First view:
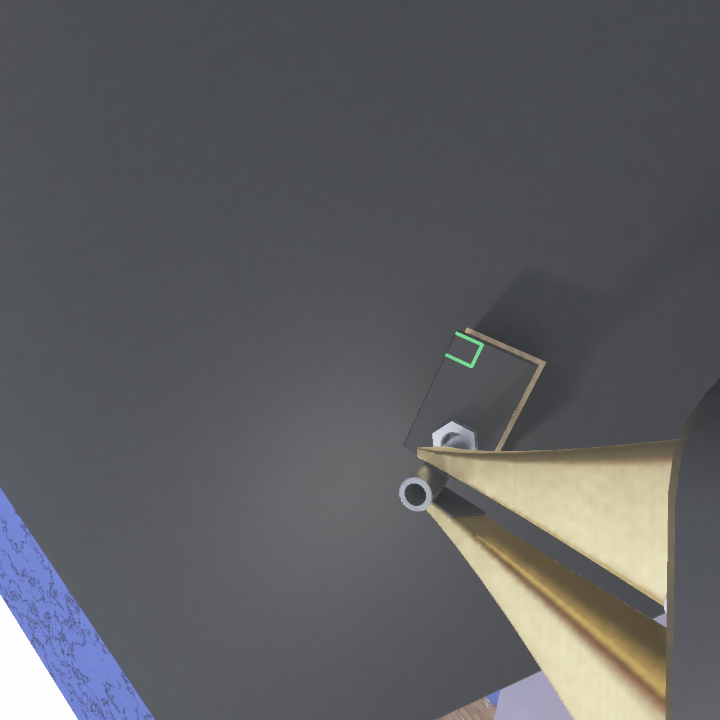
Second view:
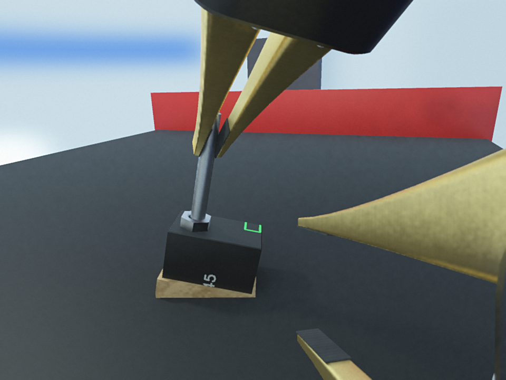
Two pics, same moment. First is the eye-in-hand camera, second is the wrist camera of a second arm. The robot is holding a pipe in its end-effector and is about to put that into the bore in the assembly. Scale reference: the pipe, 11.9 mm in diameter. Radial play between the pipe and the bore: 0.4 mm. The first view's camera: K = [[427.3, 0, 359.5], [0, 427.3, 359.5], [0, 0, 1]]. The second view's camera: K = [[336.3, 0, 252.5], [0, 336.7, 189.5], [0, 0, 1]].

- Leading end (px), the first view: (460, 446)
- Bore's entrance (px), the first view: (453, 445)
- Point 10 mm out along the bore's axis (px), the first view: (449, 449)
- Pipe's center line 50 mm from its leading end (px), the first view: (438, 470)
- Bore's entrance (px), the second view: (196, 216)
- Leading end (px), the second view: (198, 216)
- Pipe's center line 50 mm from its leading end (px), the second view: (206, 157)
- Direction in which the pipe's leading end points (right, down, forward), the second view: [-0.18, 0.93, 0.31]
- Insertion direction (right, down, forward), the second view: [-0.19, 0.93, 0.31]
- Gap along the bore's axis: 1.3 mm
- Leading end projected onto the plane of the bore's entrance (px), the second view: (197, 218)
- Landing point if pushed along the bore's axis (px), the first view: (460, 445)
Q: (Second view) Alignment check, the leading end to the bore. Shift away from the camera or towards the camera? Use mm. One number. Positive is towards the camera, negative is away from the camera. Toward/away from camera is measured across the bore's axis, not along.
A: -3.4
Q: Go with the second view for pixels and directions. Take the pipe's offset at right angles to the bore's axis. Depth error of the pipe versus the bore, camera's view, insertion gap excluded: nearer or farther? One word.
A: nearer
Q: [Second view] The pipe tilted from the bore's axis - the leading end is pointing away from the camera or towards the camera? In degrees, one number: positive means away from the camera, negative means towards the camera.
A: 0
